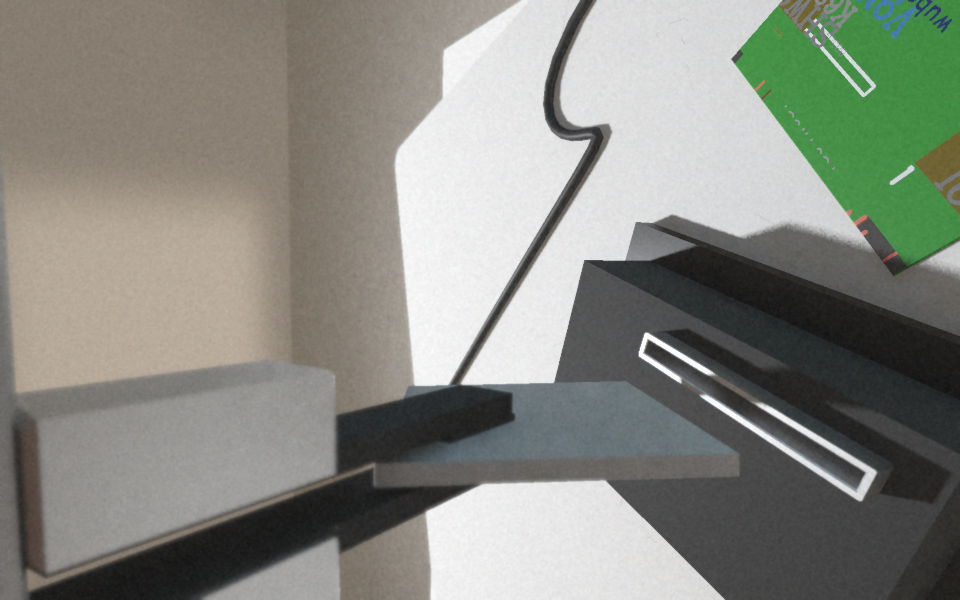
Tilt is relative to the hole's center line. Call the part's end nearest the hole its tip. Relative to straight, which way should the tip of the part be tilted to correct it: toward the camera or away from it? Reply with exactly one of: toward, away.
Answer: away
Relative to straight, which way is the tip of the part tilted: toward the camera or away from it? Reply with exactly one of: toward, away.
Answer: toward
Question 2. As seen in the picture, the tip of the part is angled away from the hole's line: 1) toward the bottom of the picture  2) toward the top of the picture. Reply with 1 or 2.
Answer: 1
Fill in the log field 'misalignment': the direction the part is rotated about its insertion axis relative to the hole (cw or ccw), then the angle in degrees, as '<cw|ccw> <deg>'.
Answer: ccw 20
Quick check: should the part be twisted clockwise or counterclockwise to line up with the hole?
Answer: clockwise
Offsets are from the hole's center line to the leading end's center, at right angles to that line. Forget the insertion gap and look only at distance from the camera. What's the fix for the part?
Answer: Move it toward the camera.
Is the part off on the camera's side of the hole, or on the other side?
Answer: the other side
